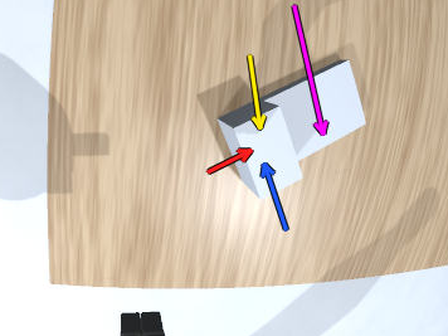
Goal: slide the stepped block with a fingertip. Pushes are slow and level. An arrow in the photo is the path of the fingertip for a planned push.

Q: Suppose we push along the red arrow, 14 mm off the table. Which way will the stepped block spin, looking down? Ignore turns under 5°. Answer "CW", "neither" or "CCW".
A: neither
